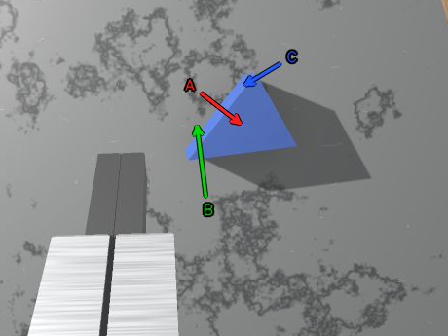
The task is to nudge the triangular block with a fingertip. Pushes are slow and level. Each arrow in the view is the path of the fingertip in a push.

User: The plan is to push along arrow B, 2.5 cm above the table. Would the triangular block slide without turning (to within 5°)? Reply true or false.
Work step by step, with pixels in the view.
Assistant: The push goes from (205, 196) to (197, 126).
In the view, it goes mostly up.
The center of mass is at (241, 123).
The push's line passes left of the center of mass.
Pushing up, left of the center of mass, turns it clockwise.
Answer: false
